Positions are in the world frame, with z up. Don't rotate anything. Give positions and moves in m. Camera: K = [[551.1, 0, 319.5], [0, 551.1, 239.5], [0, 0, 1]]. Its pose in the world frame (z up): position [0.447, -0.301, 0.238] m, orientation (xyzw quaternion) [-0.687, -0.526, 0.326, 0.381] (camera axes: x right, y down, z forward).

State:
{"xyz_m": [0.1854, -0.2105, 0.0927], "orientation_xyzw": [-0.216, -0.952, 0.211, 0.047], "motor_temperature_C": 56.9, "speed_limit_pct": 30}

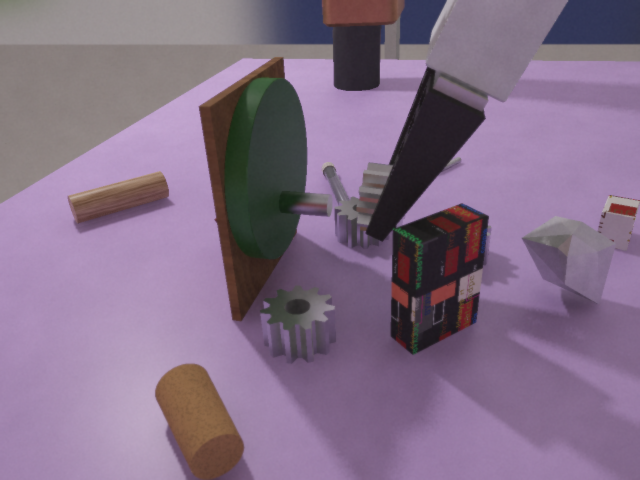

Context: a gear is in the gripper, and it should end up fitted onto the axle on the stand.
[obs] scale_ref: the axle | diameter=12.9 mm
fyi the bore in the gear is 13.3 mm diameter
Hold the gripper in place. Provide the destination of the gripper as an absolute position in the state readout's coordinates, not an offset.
[0.1854, -0.2105, 0.0927]
